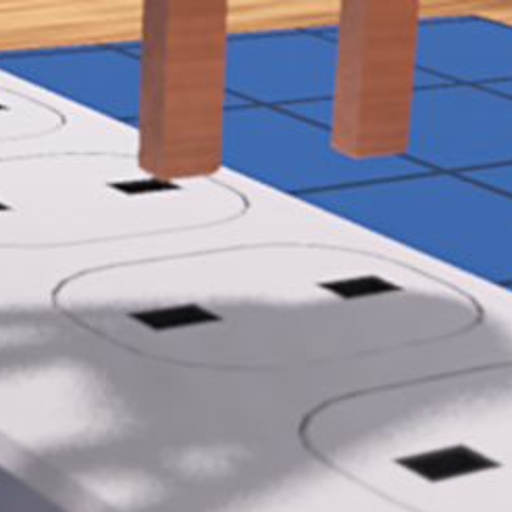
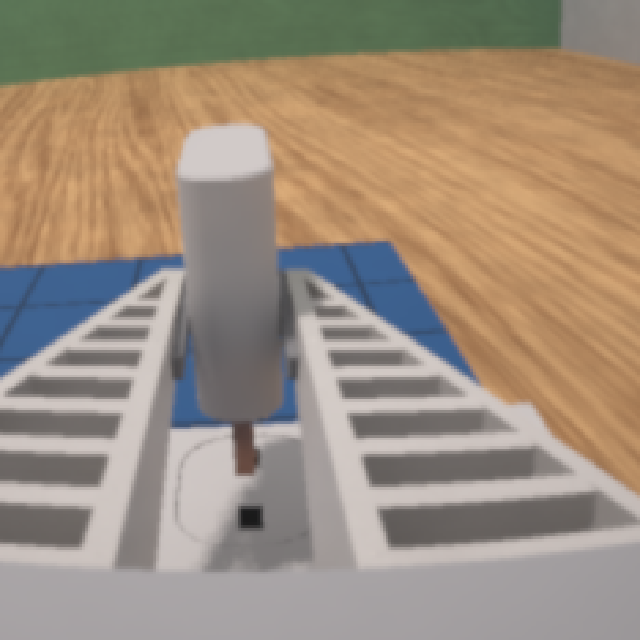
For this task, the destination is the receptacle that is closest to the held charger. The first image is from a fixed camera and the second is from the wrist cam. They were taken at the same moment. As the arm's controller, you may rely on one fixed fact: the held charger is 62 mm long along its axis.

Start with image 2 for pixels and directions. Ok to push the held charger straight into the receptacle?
Yes. It's lined up and straight, so slide it straight in.
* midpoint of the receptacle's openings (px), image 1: (270, 301)
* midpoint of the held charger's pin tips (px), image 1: (276, 162)
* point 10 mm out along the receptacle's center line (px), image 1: (276, 199)
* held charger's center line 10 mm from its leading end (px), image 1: (283, 55)
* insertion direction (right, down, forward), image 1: [-0.08, 0.90, 0.42]
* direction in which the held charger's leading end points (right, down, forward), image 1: [-0.08, 0.90, 0.42]
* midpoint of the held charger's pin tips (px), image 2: (245, 436)
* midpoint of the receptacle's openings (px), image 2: (249, 485)
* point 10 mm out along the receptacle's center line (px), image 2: (246, 449)
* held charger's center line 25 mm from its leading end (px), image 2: (238, 332)
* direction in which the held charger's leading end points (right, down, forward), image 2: [0.06, 0.93, 0.36]
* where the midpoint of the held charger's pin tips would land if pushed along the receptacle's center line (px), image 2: (248, 486)
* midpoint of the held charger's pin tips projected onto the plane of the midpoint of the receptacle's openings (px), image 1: (268, 301)
